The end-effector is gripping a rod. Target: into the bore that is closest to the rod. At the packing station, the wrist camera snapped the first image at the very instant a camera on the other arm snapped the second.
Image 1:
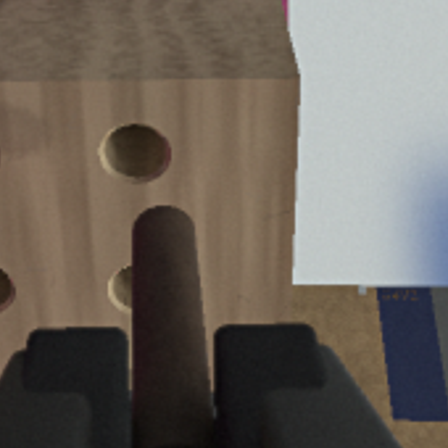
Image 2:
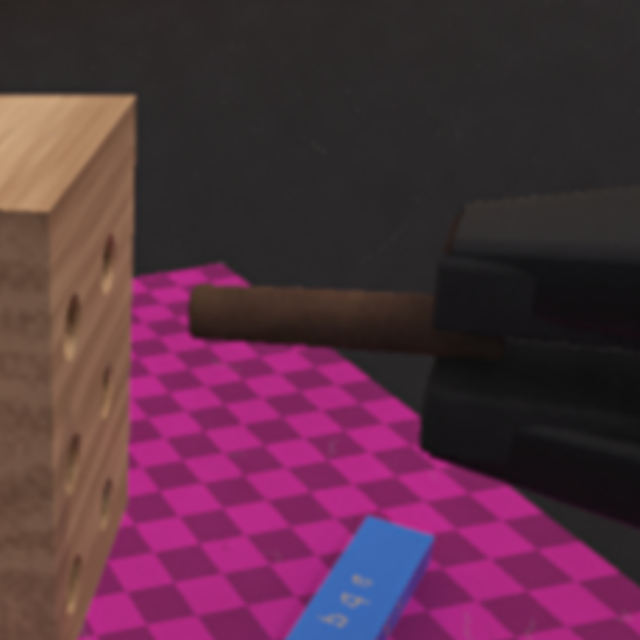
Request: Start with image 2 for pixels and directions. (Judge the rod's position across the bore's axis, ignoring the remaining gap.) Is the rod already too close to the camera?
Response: Yes

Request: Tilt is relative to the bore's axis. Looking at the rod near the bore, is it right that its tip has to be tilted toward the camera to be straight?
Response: Yes

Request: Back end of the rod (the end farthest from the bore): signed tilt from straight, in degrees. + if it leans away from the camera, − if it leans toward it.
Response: -2°

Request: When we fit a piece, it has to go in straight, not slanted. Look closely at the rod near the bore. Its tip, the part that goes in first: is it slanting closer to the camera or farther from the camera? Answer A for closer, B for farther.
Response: B

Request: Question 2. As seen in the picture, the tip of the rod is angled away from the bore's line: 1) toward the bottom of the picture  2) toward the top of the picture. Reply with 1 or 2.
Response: 1

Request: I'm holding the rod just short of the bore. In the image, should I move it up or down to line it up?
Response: down

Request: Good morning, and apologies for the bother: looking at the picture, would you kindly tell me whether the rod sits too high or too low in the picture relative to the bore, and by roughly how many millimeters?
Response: Too high, by 3.0 mm
